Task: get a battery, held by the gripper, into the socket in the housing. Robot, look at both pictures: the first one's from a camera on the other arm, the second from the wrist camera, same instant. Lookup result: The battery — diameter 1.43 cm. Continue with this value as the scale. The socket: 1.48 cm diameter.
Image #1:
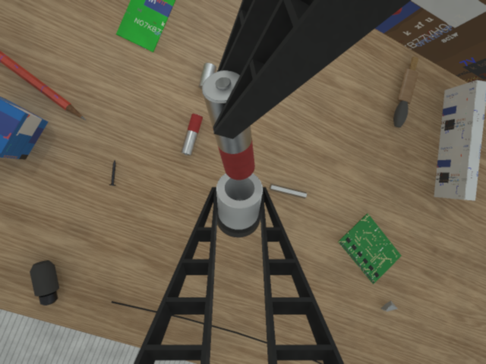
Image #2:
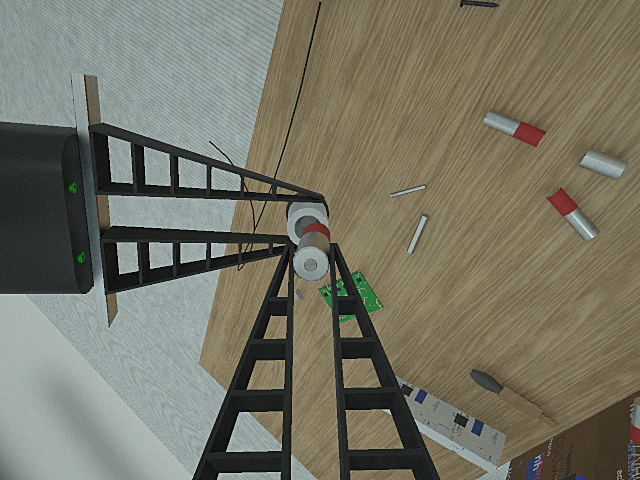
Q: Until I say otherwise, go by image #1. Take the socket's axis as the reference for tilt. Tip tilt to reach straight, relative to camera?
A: 5.7° toward the camera.
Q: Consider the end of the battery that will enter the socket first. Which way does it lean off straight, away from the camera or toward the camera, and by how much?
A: Away from the camera, 5.7°
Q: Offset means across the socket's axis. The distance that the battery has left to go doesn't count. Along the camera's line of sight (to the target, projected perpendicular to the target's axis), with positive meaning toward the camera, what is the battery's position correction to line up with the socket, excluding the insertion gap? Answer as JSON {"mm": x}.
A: {"mm": 4.2}
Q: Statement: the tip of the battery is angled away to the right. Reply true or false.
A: true
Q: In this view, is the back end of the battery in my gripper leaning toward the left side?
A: Yes
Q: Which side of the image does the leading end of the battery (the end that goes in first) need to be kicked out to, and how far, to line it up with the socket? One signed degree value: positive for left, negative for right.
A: 7.3°
